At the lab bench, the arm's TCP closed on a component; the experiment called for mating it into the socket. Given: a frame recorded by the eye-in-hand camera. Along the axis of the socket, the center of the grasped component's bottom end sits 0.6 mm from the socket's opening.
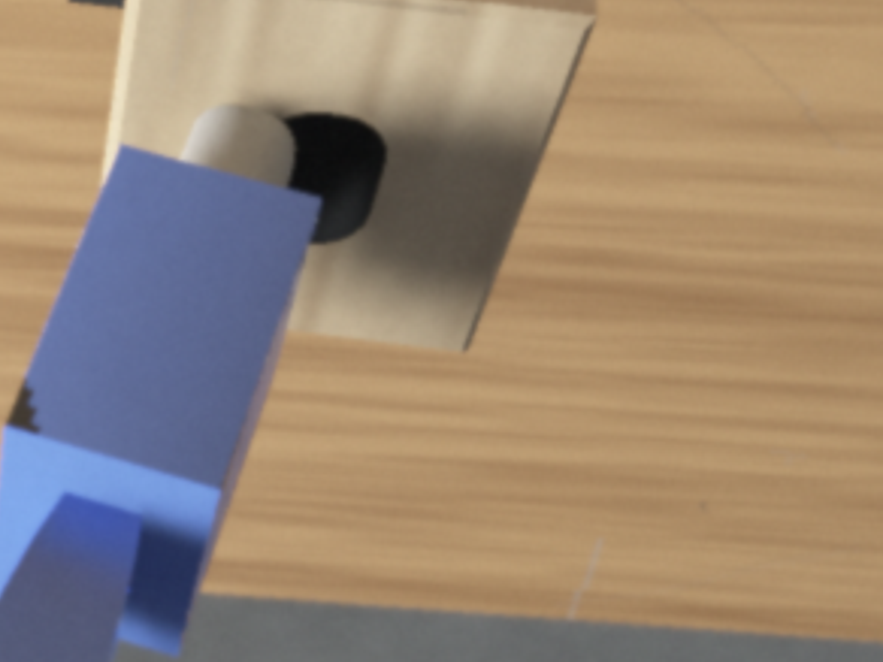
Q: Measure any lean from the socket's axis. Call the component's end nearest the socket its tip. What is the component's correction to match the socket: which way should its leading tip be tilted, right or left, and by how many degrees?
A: Left, 11 degrees
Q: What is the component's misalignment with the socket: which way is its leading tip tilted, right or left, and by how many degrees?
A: Right, 11 degrees
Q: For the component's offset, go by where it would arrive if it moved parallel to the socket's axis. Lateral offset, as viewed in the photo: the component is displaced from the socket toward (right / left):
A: Left
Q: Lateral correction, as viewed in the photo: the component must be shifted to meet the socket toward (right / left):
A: Right
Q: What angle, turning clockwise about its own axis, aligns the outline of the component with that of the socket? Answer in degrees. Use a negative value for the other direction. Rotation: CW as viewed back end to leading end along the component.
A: 0
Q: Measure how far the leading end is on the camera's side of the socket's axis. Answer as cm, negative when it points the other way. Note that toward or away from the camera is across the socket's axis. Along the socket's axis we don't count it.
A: +0.1
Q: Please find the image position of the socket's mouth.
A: (315, 180)
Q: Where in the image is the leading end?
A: (239, 164)
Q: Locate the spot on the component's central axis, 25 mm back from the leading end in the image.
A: (62, 634)
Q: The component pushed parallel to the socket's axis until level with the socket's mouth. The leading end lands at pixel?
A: (240, 154)
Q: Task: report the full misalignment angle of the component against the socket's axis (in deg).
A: 11°
